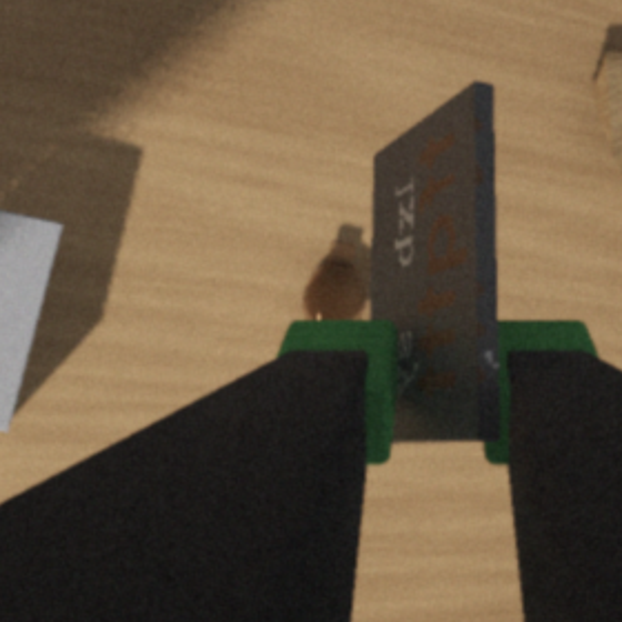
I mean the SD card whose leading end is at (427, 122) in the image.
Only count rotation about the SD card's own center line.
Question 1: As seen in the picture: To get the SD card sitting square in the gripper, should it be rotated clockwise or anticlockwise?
Anticlockwise
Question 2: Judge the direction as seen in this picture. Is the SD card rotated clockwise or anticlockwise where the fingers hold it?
Clockwise
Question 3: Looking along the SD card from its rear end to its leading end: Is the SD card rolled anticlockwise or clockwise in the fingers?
Clockwise
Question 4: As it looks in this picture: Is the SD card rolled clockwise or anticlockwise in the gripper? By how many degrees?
Clockwise, 27 deg
